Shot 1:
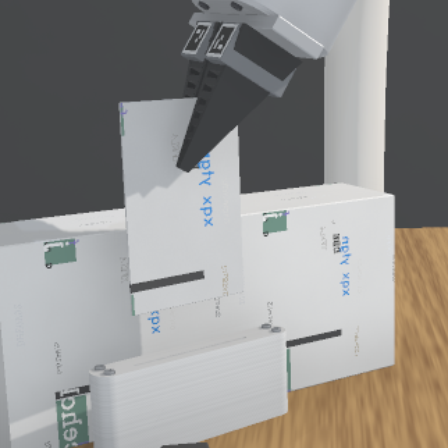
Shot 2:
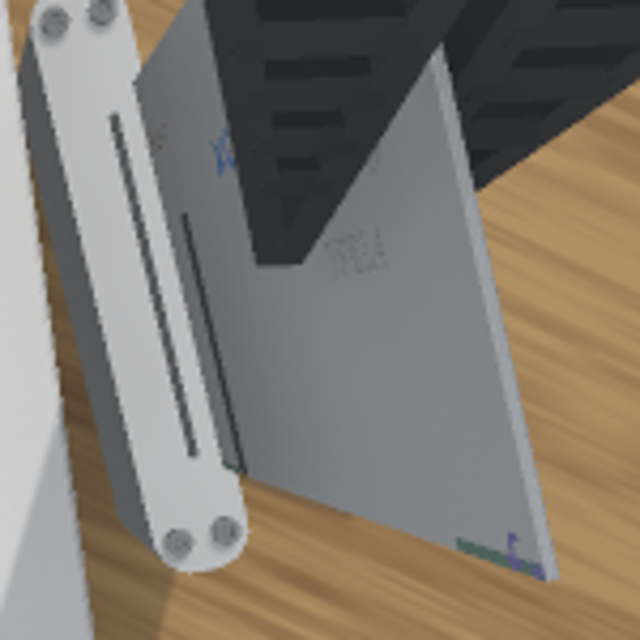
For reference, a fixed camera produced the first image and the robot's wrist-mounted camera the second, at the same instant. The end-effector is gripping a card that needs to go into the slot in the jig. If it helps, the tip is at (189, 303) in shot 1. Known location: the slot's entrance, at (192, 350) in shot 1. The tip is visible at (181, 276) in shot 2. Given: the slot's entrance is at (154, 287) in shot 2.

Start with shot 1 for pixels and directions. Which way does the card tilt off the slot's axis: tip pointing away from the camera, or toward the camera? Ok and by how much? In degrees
away, 0.1°

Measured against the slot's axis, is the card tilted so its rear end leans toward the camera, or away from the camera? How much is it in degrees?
toward, 0.1°

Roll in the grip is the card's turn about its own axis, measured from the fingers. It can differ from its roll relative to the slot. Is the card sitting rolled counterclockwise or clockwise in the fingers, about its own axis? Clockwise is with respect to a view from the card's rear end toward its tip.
counterclockwise

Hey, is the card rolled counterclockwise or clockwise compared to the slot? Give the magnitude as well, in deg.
0.0°
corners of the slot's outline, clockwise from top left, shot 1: (134, 364), (242, 337), (245, 338), (136, 365)
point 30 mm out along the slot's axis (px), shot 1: (188, 282)
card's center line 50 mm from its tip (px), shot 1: (184, 186)
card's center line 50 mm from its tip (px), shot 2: (290, 233)
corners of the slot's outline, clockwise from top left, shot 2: (109, 119), (119, 117), (198, 452), (188, 454)
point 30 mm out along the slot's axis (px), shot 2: (195, 270)
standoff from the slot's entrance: 2.10 cm
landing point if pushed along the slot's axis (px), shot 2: (153, 287)
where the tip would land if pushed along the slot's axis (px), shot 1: (191, 350)
